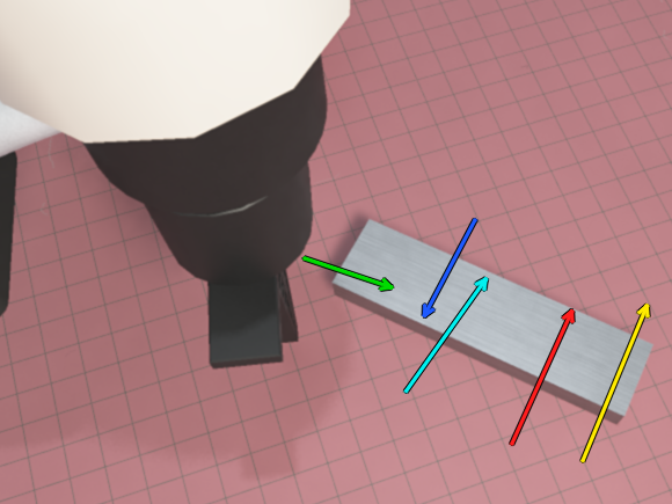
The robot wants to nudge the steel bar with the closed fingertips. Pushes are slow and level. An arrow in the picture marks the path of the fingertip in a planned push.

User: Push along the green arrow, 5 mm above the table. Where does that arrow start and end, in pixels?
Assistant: From (304, 258) to (391, 287)

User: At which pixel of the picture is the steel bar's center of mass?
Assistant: (489, 319)

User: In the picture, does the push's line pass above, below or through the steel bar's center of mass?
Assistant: Through it

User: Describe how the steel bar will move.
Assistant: It slides along with almost no turn.
